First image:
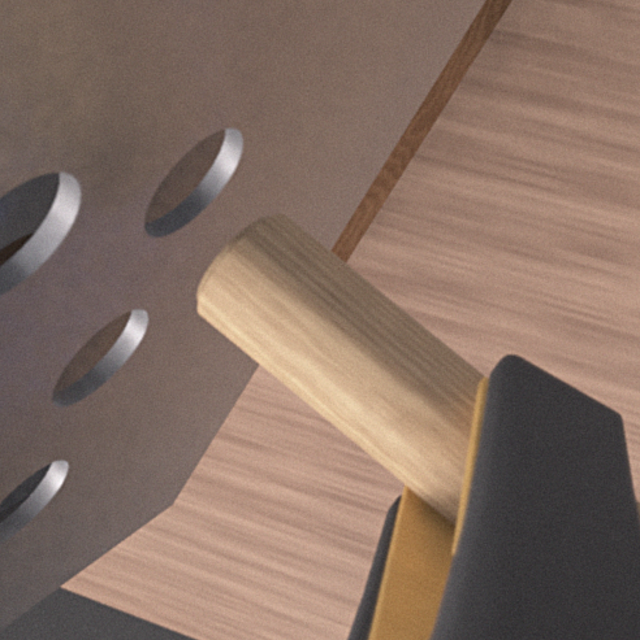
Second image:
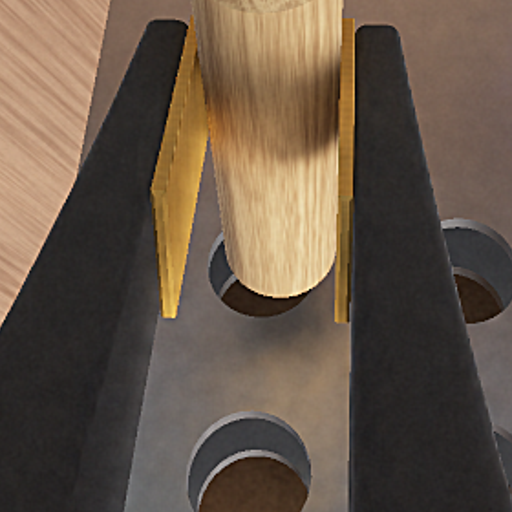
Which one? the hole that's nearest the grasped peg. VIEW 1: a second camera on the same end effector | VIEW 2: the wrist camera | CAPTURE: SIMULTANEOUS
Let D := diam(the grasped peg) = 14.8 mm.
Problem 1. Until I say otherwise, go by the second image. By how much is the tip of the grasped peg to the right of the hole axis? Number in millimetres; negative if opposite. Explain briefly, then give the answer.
Tip at [281, 247], hole at [263, 263]
Gap along the axis ≈ 9.6 mm
Pushed straight in, it lands at [283, 278]
Its miss has a component of 18.7 px to the right
Scale that way ≈ 7.11 px/mm
Offset = 18.7 / 7.11 = 2.6 mm
Answer: +2.6
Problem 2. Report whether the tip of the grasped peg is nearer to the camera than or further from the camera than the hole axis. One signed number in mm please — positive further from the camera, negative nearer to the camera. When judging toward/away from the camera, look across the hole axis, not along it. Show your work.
The second image: tip at [281, 247], hole at [263, 263]
The first image: tip at [237, 259], hole at [195, 183]
Let g be the gap along the axis, d the offset away from the second image's camera, and s the offset to the right in the second image
s ≈ 2.6 mm
In the second image it looks 1.8 mm out along the axis: 0.43 g + 0.9 d - 0.02 s = 1.8
In the first image it looks 8.8 mm out along the axis: 0.93 g + 0.28 d + 0.22 s = 8.8
Solving: g = 9.6 mm, d = -2.5 mm
Answer: -2.5
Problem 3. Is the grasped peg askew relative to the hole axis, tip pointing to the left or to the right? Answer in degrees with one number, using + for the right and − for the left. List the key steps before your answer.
Tip at [281, 247]
50 mm back along its center line: [268, 24]
If it were straight, that would be at [267, 22]
The difference has a component of 0.6 px to the right
At about 9.88 px/mm, that's 0.6 / 9.88 = 0.1 mm
Its tail end leans asin(0.1 / 50) = 0° that way
Answer: 0
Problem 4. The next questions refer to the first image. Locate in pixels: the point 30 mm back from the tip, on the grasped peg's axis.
[441, 426]
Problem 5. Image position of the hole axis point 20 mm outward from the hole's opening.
[329, 292]
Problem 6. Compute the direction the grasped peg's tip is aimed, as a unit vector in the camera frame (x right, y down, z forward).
[-0.78, -0.63, 0.06]
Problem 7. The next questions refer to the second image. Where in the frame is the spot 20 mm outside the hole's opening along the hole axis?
[257, 194]
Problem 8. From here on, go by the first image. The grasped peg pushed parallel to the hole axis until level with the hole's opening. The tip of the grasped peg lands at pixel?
[173, 207]
